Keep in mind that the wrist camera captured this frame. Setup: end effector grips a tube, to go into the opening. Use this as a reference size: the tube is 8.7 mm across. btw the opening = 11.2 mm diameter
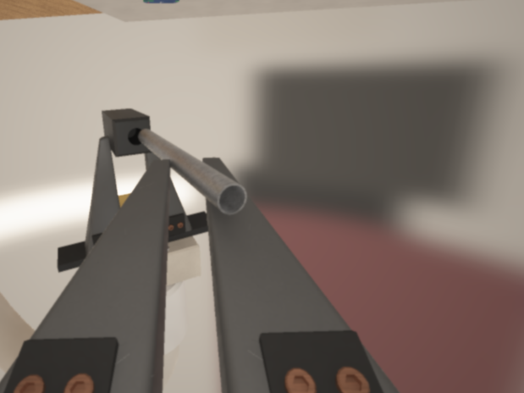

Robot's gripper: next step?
Move the tube 2 mm left and 3 mm down in the image. Then push it straight in.
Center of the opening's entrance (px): [136, 136]
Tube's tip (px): [146, 136]
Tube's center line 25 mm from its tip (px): [157, 144]
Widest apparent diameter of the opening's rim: 18 px
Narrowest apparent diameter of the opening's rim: 17 px
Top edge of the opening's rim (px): [136, 127]
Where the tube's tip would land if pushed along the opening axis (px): [138, 131]
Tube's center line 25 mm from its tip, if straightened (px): [157, 144]
